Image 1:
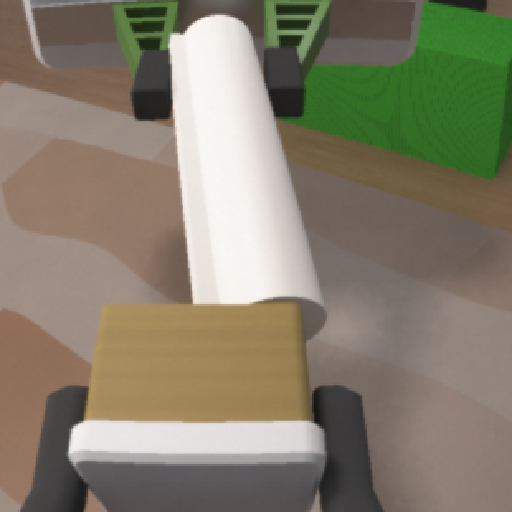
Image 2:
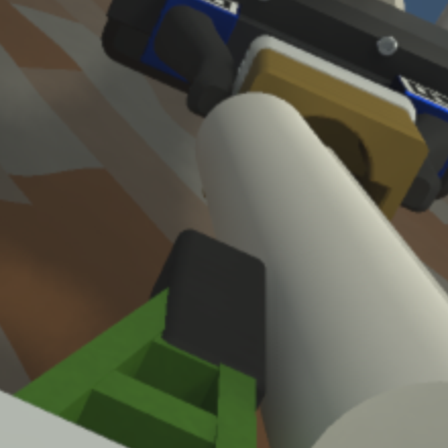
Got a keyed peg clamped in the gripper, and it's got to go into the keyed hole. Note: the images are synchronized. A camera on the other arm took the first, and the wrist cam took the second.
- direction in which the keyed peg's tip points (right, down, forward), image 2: [-0.04, -0.21, 0.98]
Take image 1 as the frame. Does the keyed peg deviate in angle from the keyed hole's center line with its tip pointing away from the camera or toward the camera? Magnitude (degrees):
away, 5.0 deg
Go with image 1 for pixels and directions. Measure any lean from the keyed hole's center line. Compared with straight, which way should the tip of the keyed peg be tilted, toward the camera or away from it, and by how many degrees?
Toward the camera, 5.0°
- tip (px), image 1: (272, 327)
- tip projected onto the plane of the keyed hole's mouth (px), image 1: (273, 346)
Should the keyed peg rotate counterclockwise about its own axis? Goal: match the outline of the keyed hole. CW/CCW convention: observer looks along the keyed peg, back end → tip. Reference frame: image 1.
no
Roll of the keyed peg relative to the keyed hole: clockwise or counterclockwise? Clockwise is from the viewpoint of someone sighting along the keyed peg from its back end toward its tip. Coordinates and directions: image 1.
counterclockwise
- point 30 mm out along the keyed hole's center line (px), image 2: (324, 243)
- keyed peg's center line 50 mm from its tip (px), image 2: (314, 274)
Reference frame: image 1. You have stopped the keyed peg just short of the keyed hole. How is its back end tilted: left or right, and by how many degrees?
Left, 7.5°
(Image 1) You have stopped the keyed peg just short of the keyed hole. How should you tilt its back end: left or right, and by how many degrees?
Right, 7.5°
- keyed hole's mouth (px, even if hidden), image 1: (205, 348)
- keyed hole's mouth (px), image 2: (312, 172)
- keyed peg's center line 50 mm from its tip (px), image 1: (234, 136)
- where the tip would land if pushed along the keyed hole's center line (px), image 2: (252, 141)
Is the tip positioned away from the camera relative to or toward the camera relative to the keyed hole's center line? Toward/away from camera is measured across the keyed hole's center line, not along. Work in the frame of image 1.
toward
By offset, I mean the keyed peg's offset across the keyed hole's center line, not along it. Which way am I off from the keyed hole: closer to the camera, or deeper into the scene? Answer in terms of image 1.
Closer to the camera.
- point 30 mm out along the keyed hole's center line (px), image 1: (209, 225)
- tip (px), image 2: (252, 148)
